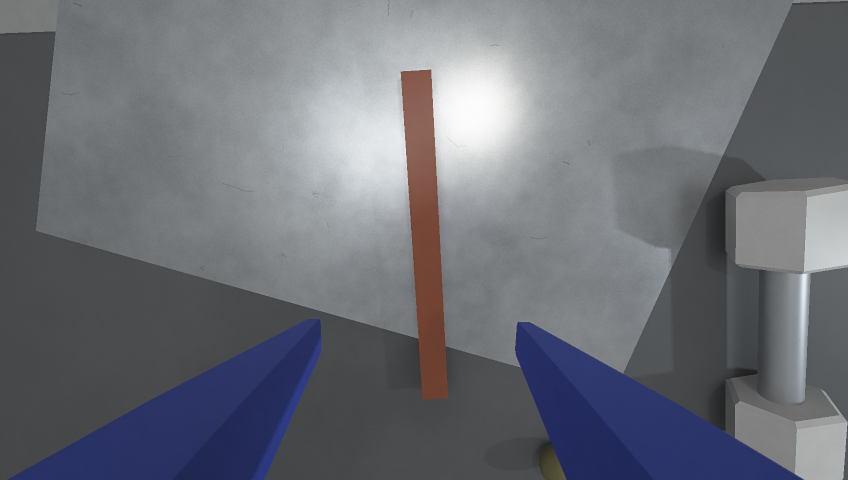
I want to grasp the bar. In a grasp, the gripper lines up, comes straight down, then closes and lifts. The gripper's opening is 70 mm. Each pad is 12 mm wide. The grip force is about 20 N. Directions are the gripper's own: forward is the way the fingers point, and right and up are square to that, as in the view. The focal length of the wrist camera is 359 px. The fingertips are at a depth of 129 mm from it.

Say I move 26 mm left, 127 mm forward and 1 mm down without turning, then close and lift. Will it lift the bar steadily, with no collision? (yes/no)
no

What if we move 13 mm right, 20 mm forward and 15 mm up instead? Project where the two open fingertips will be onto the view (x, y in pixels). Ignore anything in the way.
(364, 278) and (536, 281)

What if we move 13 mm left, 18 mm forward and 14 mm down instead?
(301, 346) and (470, 348)

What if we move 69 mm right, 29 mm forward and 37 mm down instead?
(490, 381) and (642, 383)

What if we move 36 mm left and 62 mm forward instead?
(285, 279) and (418, 281)

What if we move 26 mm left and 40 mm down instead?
(256, 430) and (441, 432)

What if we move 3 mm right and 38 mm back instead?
(293, 402) and (568, 405)

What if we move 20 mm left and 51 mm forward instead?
(308, 286) and (448, 288)
